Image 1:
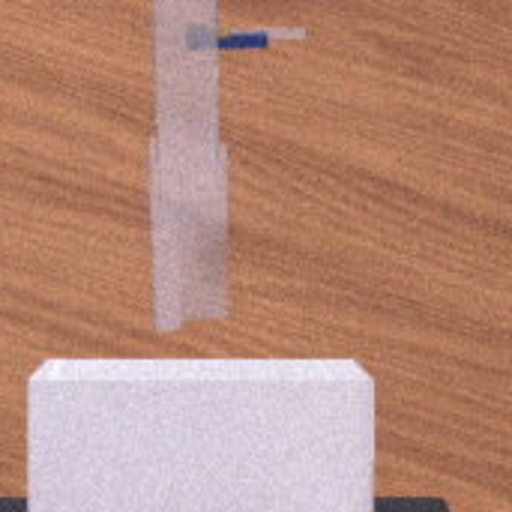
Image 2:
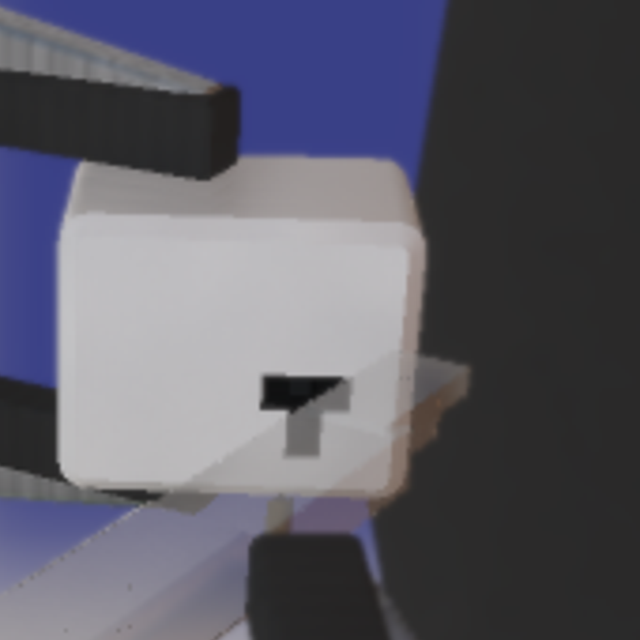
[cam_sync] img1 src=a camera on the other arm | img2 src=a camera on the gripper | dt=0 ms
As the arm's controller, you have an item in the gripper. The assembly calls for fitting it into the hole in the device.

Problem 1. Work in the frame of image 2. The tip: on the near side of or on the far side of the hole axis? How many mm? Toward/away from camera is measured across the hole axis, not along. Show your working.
Image 2: tip at (429, 395), hole at (304, 417)
Image 1: tip at (191, 313), hole at (247, 366)
Let g be the gap along the axis, d the offset away from image 2's camera, and s the offset to the right in image 2
s ≈ 11.0 mm
In image 2 it looks -1.0 mm out along the axis: 0.41 g + 0.91 d - 0.07 s = -1.0
In image 1 it looks 5.0 mm out along the axis: 1.0 g - 0.01 d - 0.03 s = 5.0
Solving: g = 5.3 mm, d = -2.6 mm
Answer: Near side, 2.6 mm
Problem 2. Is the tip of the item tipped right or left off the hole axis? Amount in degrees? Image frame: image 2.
Right, 29°
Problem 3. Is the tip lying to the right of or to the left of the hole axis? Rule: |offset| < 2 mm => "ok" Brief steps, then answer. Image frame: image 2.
Tip at (429, 395), hole at (304, 417)
Gap along the axis ≈ 5.3 mm
Pushed straight in, it lands at (423, 371)
Its miss has a component of 125.1 px right
Scale that way ≈ 11.38 px/mm
Offset = 125.1 / 11.38 = 11.0 mm
Answer: Right
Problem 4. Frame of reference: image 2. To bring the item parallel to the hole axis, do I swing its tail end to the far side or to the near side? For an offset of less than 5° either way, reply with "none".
Far side
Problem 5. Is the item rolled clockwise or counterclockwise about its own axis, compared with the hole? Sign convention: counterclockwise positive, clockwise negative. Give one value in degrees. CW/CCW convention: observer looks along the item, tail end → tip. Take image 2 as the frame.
0
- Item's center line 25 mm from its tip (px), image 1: (185, 53)
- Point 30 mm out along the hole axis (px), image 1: (248, 24)
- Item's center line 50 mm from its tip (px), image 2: (107, 621)
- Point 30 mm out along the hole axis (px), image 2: (317, 578)
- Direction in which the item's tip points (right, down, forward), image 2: [0.55, -0.35, 0.75]
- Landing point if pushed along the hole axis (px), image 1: (191, 369)
